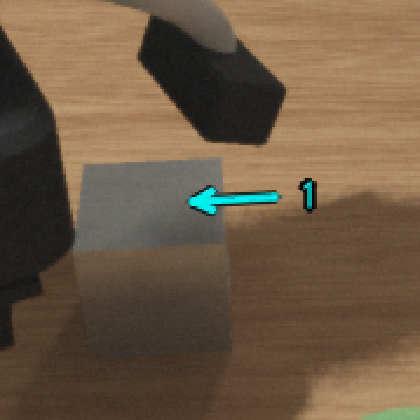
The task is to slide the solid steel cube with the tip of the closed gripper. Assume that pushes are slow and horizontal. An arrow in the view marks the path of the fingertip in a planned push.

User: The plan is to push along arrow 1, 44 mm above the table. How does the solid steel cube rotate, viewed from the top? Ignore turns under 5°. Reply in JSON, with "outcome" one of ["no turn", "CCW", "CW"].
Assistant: {"outcome": "CCW"}
